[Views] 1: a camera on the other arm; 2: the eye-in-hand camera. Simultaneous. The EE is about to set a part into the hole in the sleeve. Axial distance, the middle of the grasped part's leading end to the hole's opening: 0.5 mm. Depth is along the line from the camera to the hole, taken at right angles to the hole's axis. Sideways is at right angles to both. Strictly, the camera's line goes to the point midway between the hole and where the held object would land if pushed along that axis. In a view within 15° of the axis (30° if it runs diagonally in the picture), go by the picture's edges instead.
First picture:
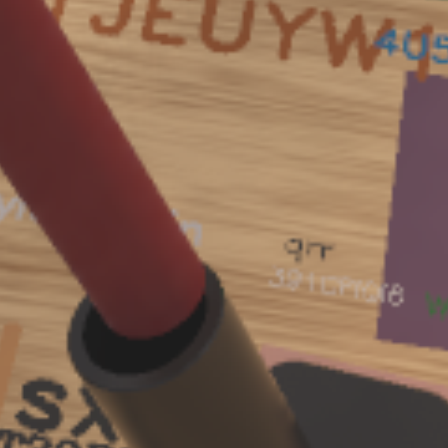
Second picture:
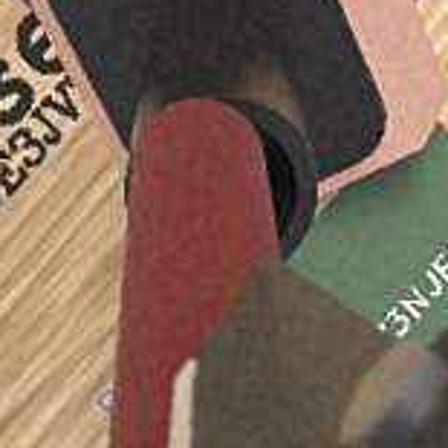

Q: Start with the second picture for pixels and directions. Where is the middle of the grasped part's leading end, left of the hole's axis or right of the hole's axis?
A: left

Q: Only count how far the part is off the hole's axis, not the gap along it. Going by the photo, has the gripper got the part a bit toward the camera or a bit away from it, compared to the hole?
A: A bit toward the camera, 3.8 mm.

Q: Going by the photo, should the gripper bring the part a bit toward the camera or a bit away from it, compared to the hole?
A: A bit away from the camera, 3.8 mm.

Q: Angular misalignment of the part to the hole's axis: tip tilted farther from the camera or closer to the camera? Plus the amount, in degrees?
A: closer, 2°

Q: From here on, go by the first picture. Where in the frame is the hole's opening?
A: (144, 318)

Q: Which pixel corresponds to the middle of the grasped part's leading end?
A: (153, 290)

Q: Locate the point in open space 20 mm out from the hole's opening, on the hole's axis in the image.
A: (93, 234)

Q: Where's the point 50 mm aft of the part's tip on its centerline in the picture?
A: (12, 72)

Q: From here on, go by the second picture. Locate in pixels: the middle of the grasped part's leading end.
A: (198, 164)

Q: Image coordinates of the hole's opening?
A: (221, 193)

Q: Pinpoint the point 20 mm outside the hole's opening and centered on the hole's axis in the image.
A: (221, 243)

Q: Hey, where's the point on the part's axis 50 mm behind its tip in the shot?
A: (204, 320)

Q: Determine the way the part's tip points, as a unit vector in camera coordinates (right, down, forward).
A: [-0.02, -0.50, 0.87]

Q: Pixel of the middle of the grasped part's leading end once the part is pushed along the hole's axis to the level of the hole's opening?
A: (198, 163)

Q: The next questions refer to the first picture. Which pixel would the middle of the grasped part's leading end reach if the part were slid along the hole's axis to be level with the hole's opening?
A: (154, 292)

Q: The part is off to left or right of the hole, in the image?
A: Right

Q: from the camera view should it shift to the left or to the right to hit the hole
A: to the left
